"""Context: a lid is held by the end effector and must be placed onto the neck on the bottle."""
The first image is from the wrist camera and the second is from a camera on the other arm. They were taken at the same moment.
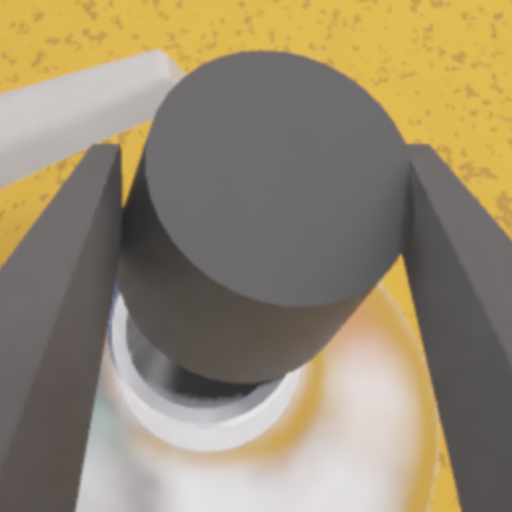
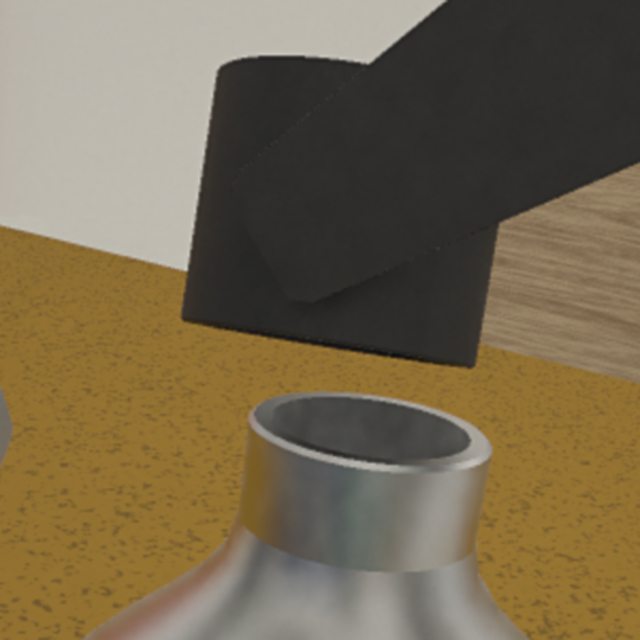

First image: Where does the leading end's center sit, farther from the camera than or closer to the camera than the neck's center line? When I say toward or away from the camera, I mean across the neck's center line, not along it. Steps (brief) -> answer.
The first image: leading end at (234, 258), neck at (205, 325)
The second image: leading end at (328, 345), neck at (371, 425)
Let g be the gap along the axis, d the offset away from the first image's camera, and s the offset to the right in the first image
s ≈ 4.7 mm
In the first image it looks 7.8 mm out along the axis: 0.33 g + 0.94 d - 0.04 s = 7.8
In the second image it looks 8.1 mm out along the axis: 0.96 g + 0.01 d + 0.28 s = 8.1
Solving: g = 7.0 mm, d = 6.0 mm
=> farther
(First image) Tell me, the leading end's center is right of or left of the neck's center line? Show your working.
Leading end at (234, 258), neck at (205, 325)
Gap along the axis ≈ 7.0 mm
Pushed straight on, it lands at (235, 278)
Its miss has a component of 34.1 px right
Scale that way ≈ 7.3 px/mm
Offset = 34.1 / 7.3 = 4.7 mm
=> right
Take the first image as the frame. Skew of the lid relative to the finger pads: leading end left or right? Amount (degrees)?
13 deg left
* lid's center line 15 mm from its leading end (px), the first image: (260, 210)
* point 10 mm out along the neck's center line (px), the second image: (384, 335)
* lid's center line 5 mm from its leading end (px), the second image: (336, 300)
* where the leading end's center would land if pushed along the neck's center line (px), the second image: (321, 406)
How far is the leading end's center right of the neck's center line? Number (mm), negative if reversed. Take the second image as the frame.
-5.8
